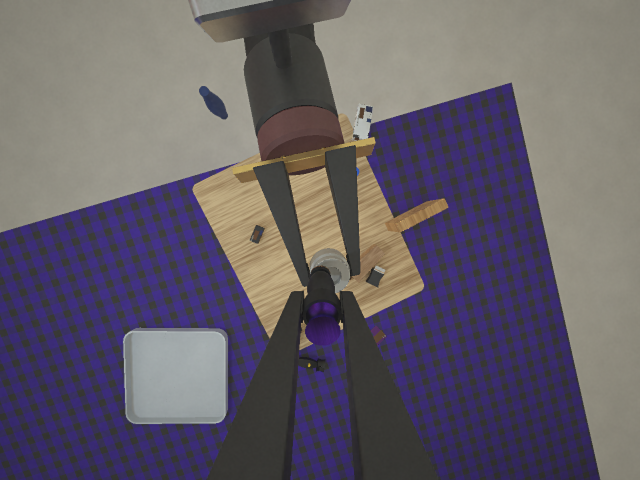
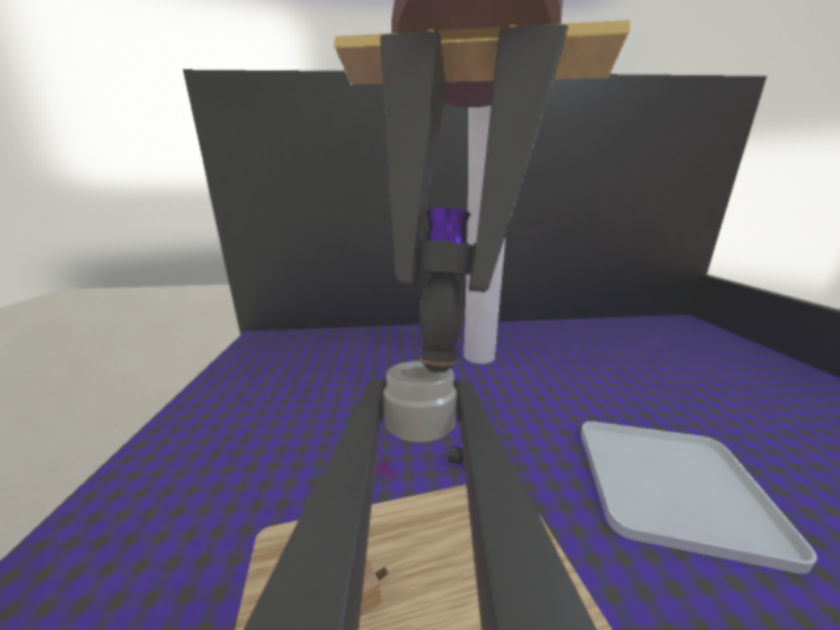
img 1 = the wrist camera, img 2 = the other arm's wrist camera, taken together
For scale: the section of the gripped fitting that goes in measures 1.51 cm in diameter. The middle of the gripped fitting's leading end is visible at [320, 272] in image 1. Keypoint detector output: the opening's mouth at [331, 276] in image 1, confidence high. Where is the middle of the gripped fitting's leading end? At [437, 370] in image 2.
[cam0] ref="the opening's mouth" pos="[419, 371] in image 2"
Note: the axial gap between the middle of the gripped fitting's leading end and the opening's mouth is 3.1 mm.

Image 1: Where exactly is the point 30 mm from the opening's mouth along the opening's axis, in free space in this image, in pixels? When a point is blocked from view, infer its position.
[336, 294]

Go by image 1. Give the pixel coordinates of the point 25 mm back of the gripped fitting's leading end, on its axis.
[321, 289]

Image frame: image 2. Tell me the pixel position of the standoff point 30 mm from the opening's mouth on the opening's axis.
[419, 304]

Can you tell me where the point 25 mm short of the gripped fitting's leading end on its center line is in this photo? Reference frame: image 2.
[441, 311]

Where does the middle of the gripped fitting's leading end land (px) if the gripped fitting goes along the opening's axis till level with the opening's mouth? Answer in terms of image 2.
[437, 377]

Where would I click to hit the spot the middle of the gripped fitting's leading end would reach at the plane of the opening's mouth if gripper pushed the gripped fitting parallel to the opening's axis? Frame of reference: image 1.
[320, 270]

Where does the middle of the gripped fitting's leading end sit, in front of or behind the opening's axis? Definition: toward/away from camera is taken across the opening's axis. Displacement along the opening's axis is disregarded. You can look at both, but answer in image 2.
in front

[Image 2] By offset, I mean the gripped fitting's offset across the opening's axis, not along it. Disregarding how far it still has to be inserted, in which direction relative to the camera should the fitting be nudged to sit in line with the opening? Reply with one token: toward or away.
away

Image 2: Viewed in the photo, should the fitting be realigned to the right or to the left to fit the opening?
Left

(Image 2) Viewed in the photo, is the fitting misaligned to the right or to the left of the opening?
Right

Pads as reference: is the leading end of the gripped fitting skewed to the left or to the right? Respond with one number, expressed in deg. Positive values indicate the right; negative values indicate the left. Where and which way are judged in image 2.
1

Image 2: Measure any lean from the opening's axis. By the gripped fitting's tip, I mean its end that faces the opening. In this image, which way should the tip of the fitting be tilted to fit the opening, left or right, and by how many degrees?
Right, 4 degrees

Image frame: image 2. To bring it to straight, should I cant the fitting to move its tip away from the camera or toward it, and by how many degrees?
Tip away from the camera, 5°

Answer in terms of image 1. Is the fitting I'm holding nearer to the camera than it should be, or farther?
It's nearer than it should be.
